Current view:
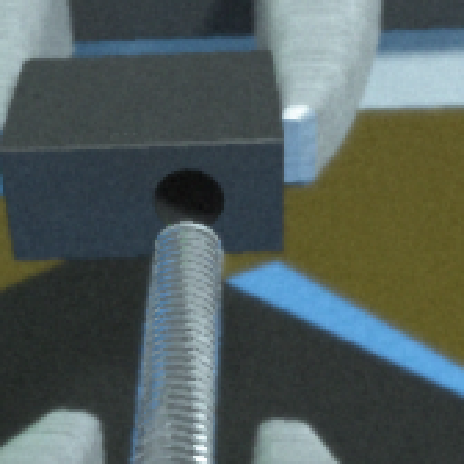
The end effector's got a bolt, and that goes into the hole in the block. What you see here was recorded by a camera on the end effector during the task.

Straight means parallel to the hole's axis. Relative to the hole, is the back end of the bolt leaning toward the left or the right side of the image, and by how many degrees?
Toward the left side, 3 degrees

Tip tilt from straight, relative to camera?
10° toward the camera.

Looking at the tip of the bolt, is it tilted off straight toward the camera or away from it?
Toward

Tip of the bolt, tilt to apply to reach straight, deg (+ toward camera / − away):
-10°
